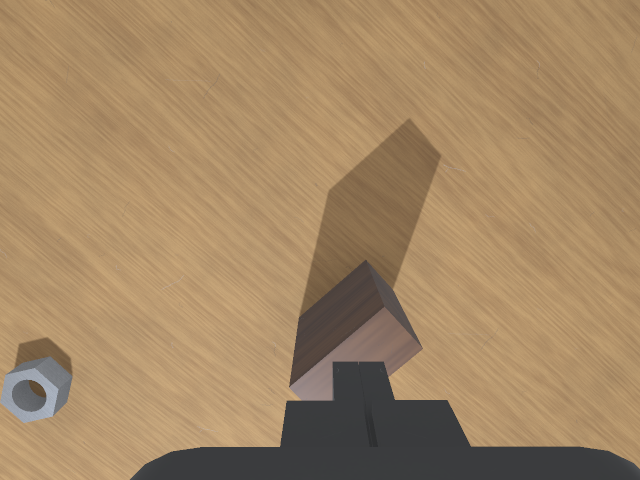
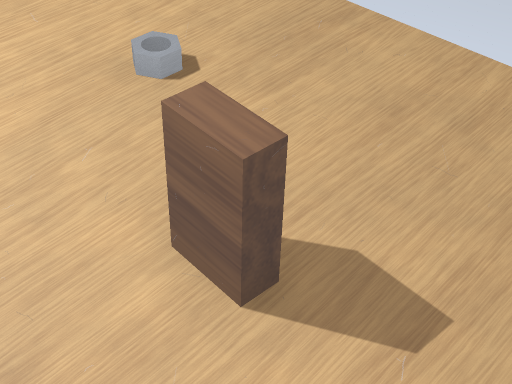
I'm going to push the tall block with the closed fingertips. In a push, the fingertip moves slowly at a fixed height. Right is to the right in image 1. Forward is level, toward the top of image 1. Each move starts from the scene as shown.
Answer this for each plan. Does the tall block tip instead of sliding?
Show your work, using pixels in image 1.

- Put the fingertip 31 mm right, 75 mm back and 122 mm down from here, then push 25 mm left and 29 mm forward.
Center of mass: (349, 330)
Path: (396, 403) to (352, 354)
The push is 90 mm up, and the edge of the base is 15 mm past the center of mass.
Tipping takes table friction over about 0.2, and most tables have more.
Answer: Yes

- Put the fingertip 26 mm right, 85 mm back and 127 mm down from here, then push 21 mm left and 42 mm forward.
Center of mass: (349, 330)
Path: (385, 414) to (349, 345)
The push is 85 mm up, and the edge of the base is 18 mm past the center of mass.
Tipping takes table friction over about 0.2, and most tables have more.
Answer: Yes
